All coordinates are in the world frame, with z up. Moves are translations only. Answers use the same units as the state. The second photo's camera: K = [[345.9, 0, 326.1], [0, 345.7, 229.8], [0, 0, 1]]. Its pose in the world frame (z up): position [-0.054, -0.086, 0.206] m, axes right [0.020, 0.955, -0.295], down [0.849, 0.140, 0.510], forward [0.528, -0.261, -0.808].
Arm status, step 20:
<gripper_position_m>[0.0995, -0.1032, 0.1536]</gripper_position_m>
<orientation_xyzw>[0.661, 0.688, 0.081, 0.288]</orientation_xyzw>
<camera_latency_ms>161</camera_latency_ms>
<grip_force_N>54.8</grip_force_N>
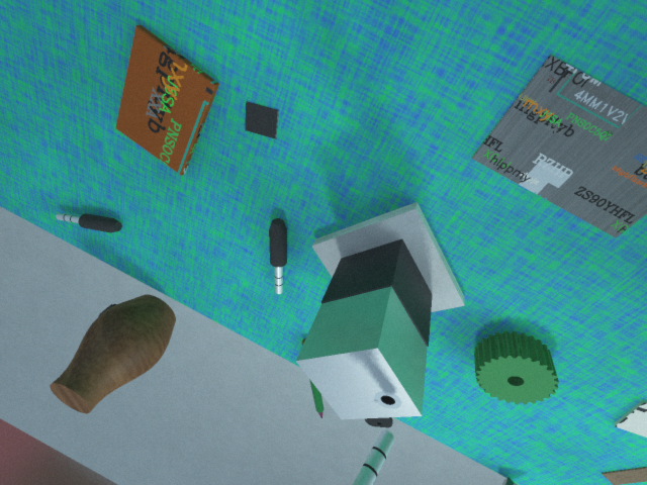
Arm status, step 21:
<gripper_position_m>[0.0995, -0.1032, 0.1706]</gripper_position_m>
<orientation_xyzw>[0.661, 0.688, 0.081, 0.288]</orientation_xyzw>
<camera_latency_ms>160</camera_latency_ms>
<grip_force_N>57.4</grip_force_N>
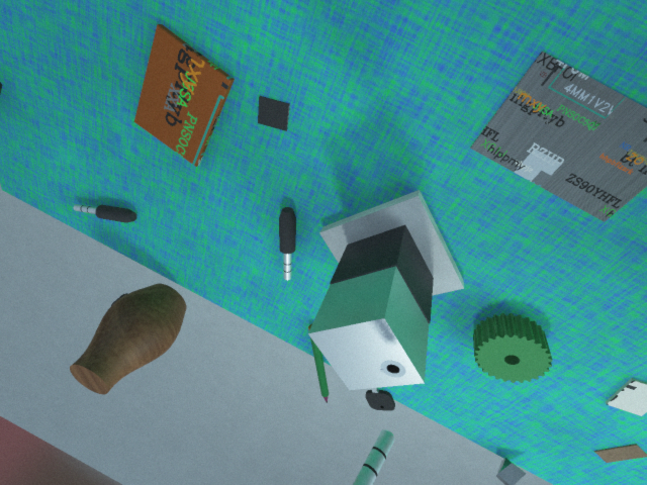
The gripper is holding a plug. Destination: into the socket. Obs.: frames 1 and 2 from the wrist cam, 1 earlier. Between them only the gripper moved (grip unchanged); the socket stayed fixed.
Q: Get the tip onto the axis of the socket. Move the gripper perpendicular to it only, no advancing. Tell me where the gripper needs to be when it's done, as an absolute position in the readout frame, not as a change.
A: [0.0965, -0.1059, 0.1706]
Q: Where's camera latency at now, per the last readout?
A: 160 ms
